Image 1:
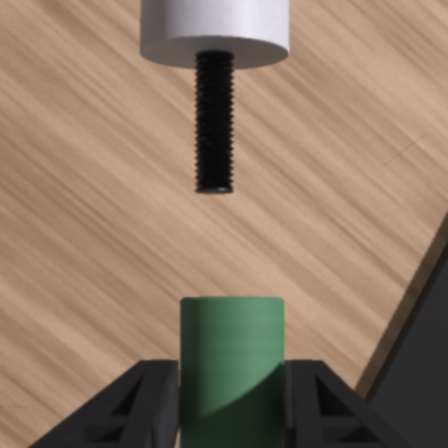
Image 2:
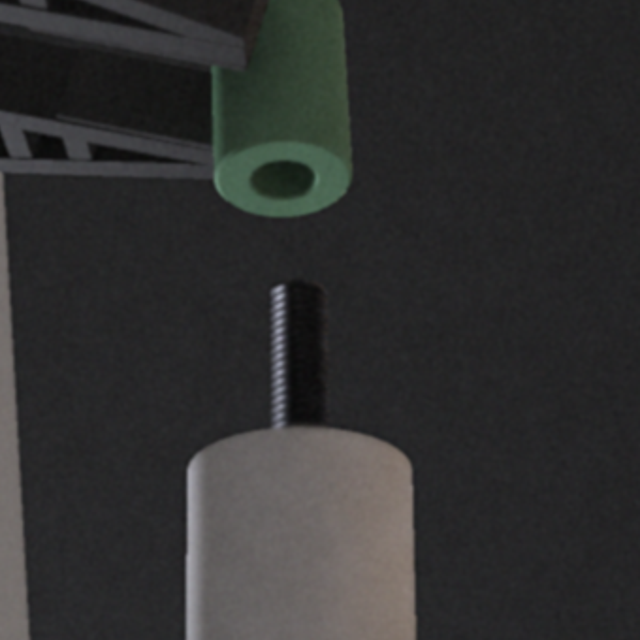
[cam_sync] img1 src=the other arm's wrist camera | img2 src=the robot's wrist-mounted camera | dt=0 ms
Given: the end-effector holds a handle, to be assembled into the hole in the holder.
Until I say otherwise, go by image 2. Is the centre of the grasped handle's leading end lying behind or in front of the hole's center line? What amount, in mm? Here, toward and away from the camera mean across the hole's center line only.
2.8 mm in front

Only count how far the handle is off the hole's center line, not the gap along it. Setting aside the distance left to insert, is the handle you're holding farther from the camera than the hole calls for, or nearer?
Nearer

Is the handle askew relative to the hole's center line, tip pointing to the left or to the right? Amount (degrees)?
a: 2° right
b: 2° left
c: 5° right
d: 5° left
a

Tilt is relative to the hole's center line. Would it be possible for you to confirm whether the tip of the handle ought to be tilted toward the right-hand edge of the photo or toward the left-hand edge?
It ought to be tilted toward the left-hand edge.

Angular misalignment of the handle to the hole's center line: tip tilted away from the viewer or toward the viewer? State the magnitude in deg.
0°

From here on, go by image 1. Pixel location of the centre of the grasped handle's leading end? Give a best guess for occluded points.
(214,192)

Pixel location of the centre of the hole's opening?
(232,297)

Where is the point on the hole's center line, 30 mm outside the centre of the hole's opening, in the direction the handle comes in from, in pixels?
(232,92)

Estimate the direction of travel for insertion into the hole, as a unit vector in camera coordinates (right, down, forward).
[0.00, 1.00, -0.08]

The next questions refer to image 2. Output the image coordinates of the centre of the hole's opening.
(283,180)

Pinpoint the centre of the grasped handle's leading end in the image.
(299,291)

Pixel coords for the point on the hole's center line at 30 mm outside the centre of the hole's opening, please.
(293,431)

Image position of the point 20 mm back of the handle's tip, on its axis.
(300,469)

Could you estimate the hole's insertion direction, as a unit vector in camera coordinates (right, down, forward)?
[-0.05, -0.94, 0.34]

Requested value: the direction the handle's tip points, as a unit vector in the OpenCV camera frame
[-0.01, -0.94, 0.34]

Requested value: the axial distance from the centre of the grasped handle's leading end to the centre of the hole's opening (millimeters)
15.4

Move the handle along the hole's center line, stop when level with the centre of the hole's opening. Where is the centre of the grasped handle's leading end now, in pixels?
(293,165)

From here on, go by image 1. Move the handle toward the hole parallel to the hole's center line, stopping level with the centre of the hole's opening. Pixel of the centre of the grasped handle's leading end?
(213,297)

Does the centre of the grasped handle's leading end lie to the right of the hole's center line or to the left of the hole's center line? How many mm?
2.7 mm left

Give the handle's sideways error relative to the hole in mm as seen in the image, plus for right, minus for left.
-2.7 mm

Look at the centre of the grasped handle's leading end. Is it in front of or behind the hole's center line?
Behind

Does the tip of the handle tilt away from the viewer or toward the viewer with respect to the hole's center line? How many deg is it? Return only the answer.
2° away

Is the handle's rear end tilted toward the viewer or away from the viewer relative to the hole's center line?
Toward
